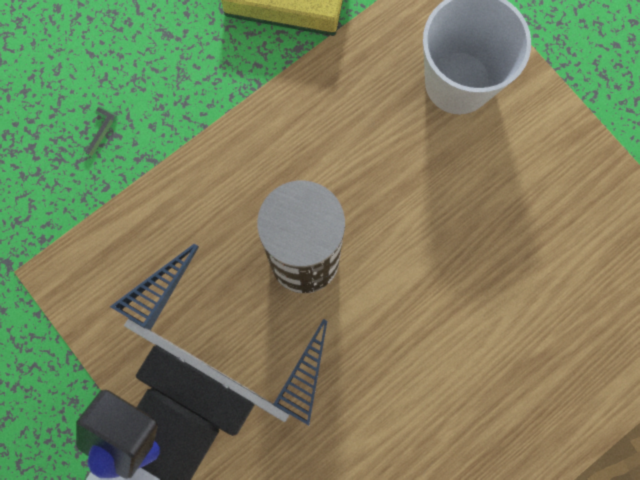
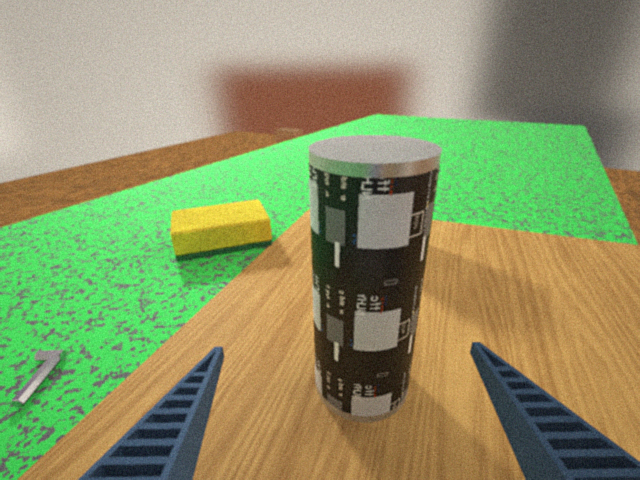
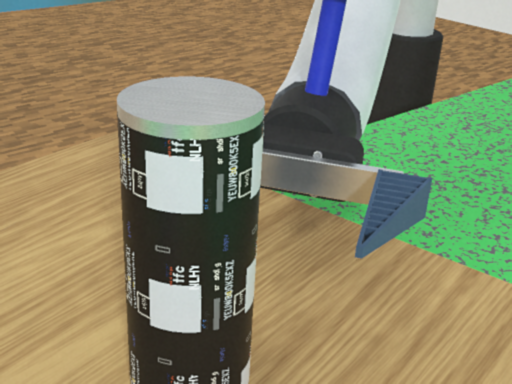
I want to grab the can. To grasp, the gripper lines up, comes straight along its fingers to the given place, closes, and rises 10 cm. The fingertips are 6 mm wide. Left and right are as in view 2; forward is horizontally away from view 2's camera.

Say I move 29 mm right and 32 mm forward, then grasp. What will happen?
It's held firmly, and lifts cleanly.

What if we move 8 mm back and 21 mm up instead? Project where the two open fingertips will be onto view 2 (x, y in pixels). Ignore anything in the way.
(209, 323) and (490, 319)
